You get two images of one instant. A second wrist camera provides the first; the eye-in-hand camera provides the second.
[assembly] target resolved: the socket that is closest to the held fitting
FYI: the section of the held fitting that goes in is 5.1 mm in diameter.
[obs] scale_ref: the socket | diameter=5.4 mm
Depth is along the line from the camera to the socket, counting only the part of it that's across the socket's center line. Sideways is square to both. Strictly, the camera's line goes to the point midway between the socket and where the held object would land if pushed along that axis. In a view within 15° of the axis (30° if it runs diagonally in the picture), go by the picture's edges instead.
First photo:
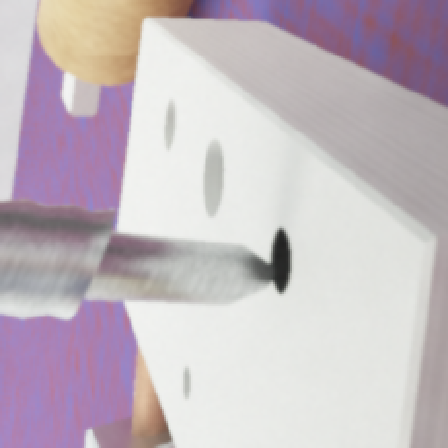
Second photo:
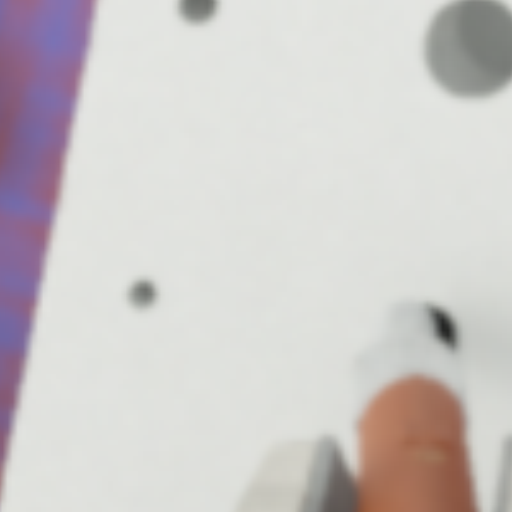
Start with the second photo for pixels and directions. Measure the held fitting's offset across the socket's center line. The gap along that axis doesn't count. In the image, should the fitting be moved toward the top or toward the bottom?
Bottom
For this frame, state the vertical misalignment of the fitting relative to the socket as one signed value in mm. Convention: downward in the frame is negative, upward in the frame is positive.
+1.6 mm
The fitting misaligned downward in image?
No
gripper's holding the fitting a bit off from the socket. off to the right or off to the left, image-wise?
to the left
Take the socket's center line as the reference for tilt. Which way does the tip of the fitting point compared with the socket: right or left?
Left
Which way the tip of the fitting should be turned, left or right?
It should be turned to the right.
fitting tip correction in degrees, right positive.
15.9
